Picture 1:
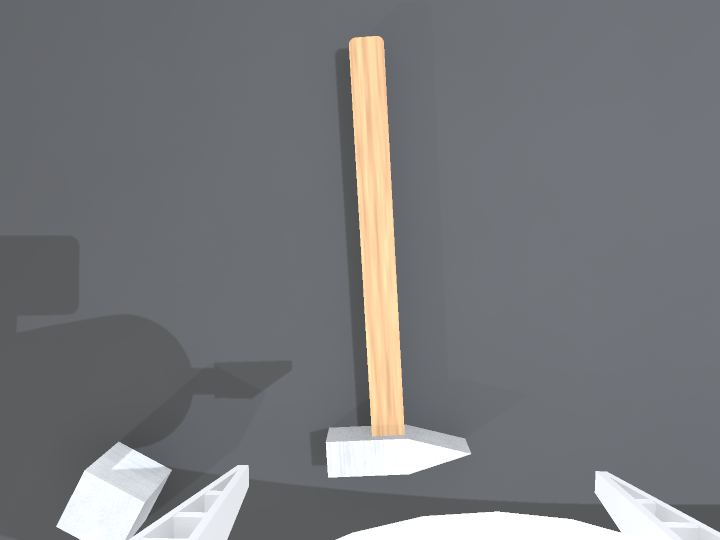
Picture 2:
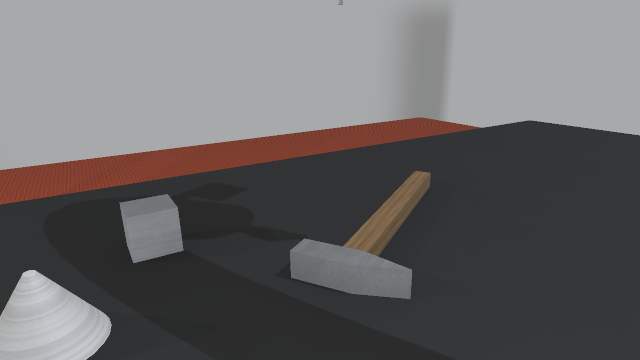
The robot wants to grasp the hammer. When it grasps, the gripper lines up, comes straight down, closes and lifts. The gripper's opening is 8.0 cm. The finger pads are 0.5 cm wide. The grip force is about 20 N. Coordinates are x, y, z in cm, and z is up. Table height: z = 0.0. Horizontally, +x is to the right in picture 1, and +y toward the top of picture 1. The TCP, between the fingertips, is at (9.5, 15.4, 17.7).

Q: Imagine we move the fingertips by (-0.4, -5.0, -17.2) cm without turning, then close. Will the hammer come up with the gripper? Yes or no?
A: Yes

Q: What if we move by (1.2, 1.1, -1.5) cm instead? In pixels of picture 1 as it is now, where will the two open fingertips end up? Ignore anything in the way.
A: (307, 407) and (621, 411)

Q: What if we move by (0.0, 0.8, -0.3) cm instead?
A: (251, 438) and (591, 443)

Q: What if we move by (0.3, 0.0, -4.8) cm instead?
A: (294, 405) and (542, 408)
